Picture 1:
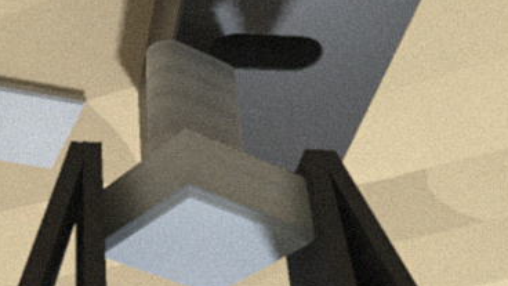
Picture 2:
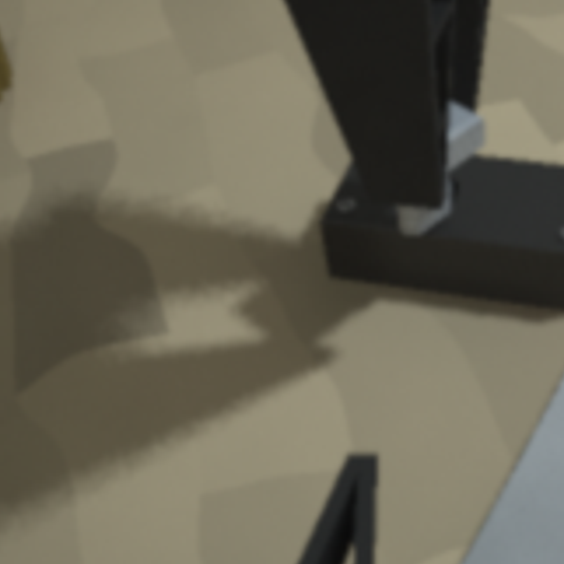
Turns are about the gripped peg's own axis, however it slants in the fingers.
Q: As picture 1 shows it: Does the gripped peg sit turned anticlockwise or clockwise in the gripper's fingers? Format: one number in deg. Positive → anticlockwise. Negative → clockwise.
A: -29.6

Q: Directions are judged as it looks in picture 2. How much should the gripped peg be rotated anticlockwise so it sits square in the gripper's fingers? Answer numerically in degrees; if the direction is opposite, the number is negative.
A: 29.6

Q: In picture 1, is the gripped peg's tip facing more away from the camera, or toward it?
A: Away
